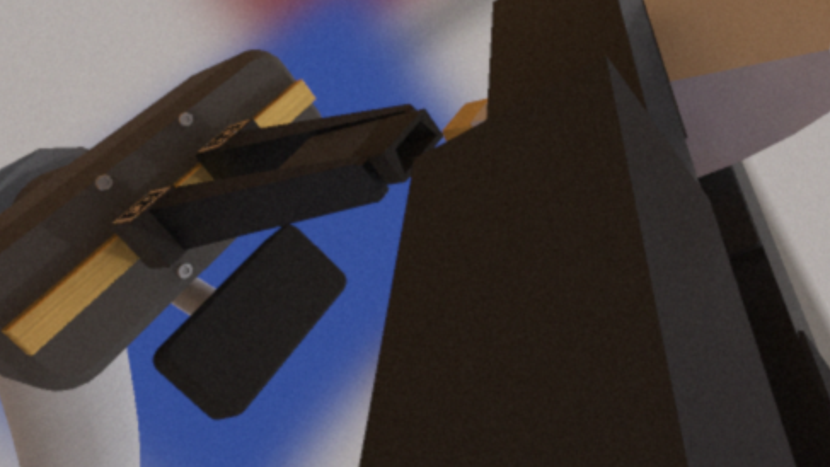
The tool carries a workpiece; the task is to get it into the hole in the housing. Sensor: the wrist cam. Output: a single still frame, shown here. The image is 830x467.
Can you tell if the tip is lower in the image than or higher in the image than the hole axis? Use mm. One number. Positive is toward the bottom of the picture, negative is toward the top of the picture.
-2

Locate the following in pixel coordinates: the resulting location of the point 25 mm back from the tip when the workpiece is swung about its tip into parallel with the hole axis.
(544, 106)

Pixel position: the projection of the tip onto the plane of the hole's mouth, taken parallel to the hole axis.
(429, 131)

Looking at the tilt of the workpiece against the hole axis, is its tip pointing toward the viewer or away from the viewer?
away

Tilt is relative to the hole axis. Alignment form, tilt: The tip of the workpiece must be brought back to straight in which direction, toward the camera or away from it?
The tip must be brought back 3.8° toward the camera.

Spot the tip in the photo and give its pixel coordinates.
(458, 125)

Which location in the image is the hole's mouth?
(414, 144)

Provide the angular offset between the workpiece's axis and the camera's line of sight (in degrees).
42.2

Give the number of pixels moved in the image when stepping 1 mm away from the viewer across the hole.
3.2

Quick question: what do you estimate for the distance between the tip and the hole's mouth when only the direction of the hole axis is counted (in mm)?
10

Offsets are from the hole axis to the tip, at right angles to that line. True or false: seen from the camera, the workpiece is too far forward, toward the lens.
False

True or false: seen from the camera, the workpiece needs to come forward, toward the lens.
True
